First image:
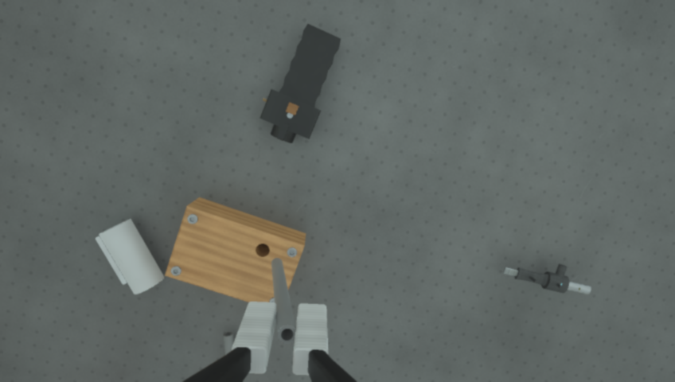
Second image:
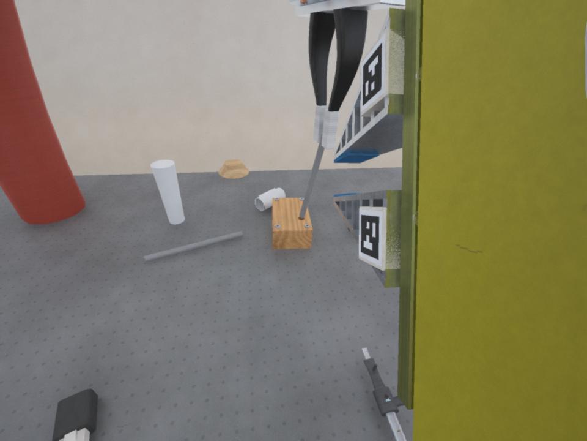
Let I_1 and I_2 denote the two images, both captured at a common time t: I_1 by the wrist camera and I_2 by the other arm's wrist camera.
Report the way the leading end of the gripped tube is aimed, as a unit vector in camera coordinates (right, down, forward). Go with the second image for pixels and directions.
[-0.20, 0.77, 0.61]
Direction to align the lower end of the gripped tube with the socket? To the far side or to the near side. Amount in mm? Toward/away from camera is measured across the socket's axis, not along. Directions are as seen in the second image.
9.8 mm to the far side
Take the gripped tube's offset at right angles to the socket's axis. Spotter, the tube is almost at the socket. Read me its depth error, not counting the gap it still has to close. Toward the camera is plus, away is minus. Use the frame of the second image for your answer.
+9.8 mm
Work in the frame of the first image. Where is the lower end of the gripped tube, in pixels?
(276, 263)
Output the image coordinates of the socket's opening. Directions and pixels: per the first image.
(262, 250)
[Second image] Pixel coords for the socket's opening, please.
(301, 218)
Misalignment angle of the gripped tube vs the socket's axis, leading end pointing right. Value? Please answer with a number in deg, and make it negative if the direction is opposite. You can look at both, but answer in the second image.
-9.6
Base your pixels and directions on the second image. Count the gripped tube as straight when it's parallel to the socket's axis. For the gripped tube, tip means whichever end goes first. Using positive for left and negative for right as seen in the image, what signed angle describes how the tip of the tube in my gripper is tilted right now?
9.6°
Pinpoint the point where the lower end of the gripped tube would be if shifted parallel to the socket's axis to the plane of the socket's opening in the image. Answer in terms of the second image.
(301, 223)
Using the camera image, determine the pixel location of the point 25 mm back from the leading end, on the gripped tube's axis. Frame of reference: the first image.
(278, 274)
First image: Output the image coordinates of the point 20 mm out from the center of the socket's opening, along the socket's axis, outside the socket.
(257, 262)
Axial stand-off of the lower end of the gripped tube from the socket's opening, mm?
9.4 mm
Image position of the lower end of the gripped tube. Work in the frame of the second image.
(301, 216)
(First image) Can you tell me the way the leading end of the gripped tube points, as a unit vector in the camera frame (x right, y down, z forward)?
[-0.17, -0.05, 0.98]
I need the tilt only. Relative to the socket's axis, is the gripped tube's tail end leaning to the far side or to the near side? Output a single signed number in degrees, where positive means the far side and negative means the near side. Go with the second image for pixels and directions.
-3.2
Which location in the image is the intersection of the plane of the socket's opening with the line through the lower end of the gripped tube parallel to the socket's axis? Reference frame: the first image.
(278, 257)
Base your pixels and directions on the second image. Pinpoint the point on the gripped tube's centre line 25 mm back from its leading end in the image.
(307, 197)
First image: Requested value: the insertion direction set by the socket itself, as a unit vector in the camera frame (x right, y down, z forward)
[-0.04, -0.17, 0.98]
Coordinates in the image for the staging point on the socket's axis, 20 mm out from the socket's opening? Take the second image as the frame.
(302, 203)
